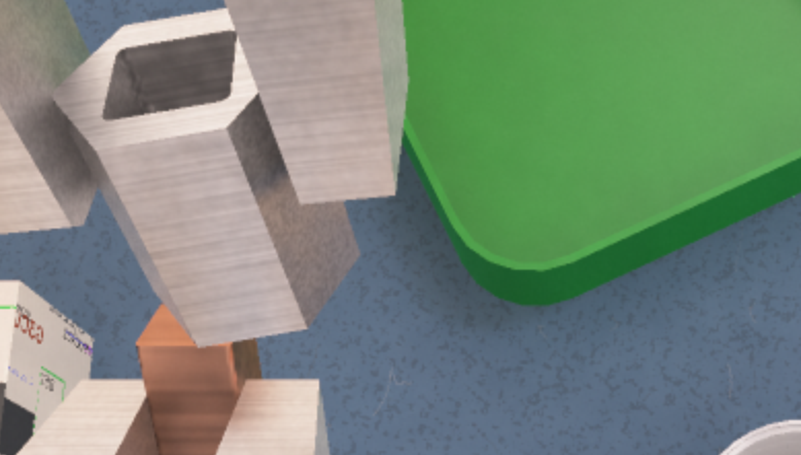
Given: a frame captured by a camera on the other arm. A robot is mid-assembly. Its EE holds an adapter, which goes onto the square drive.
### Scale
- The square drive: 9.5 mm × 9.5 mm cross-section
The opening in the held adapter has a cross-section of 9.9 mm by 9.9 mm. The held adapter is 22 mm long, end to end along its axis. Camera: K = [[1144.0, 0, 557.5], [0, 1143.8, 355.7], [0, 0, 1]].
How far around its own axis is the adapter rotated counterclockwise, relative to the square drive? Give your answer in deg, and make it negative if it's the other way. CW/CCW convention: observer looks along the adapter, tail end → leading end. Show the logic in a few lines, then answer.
Across its leading end, its midline runs from [161, 291] to [354, 258]
Matched to the square drive, that would run from [162, 283] to [354, 265]
So it's rolled about 6° counterclockwise
So: 6

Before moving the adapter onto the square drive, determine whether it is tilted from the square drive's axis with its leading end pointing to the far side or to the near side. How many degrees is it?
Far side, 16 degrees

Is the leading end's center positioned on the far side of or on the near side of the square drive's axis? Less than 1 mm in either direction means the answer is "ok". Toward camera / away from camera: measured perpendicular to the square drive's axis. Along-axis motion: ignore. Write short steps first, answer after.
Leading end at [258, 274], square drive at [195, 323]
Gap along the axis ≈ 8.9 mm
Pushed straight on, it lands at [269, 357]
Its miss has a component of 44.8 px to the near side
Scale that way ≈ 4.67 px/mm
Offset = 44.8 / 4.67 = 9.6 mm
So: Near side

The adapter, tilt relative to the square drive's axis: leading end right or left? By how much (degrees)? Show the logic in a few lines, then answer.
Leading end at [258, 274]
20 mm back along its center line: [181, 96]
If it were straight, that would be at [227, 59]
The difference has a component of 51.9 px left
At about 12.69 px/mm, that's 51.9 / 12.69 = 4.1 mm
Its tail end leans asin(4.1 / 20) = 12° that way, so its leading end points right
So: Right, 12 degrees

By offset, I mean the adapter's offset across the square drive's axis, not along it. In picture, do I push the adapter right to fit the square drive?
No

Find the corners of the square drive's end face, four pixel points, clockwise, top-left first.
[162, 302], [252, 302], [230, 346], [133, 346]

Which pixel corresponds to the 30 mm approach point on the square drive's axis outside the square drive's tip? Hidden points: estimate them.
[142, 25]

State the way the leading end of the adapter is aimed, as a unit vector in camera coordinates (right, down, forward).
[0.11, 0.66, 0.75]

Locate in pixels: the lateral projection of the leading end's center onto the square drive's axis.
[181, 243]
